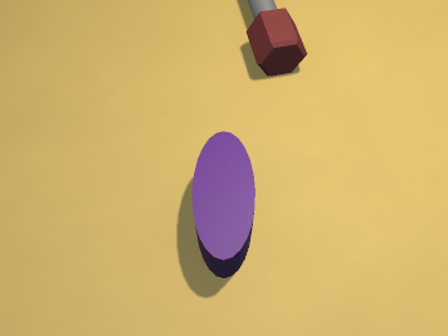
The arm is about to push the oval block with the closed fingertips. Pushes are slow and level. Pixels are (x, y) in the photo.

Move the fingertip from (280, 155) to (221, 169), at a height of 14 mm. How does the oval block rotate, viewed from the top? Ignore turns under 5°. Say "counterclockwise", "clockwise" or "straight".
counterclockwise
